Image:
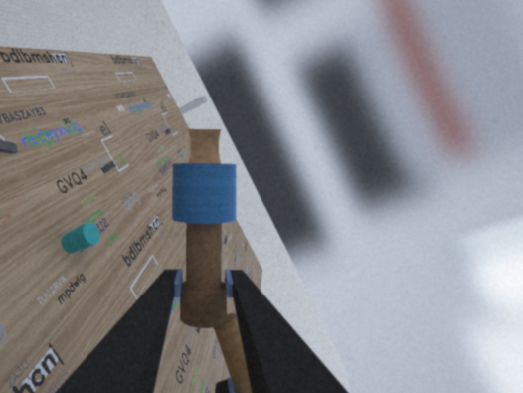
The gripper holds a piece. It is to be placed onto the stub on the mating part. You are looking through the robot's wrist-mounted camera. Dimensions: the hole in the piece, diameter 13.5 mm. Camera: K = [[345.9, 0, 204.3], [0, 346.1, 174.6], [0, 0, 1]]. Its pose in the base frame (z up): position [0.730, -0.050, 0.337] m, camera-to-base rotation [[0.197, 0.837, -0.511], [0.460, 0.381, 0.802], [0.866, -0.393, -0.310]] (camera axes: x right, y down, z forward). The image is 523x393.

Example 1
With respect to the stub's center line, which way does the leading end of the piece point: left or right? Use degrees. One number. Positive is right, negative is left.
-19.4
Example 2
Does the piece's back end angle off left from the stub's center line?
no
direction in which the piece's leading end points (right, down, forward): [-0.01, 1.00, 0.00]
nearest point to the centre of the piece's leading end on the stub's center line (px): (222, 311)
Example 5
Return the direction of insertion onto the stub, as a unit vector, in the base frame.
[0.86, 0.51, -0.09]
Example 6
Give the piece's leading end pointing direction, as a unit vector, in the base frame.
[0.83, 0.38, -0.40]
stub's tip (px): (225, 318)
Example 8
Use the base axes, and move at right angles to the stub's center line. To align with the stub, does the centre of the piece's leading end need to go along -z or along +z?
+z
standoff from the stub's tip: 3 mm
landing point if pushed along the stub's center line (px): (205, 325)
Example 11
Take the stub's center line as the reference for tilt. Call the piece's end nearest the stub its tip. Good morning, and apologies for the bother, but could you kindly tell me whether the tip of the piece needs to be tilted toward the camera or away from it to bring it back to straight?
Toward
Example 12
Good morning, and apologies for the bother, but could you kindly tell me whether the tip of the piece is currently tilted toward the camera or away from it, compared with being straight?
Away
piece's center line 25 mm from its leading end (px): (203, 261)
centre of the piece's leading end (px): (203, 318)
